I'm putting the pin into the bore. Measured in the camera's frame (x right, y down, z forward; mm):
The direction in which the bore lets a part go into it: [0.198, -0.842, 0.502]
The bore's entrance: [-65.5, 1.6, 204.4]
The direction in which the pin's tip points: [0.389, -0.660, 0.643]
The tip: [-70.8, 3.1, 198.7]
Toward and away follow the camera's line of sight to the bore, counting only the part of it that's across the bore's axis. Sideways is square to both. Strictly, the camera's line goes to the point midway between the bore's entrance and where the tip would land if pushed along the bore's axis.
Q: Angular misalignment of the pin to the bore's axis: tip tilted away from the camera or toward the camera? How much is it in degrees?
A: Away, 6 degrees
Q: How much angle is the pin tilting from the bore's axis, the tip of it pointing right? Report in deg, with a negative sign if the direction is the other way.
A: 16
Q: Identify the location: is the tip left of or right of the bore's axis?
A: Left
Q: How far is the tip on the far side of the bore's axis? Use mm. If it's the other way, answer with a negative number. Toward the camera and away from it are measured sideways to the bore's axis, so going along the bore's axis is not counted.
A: -2
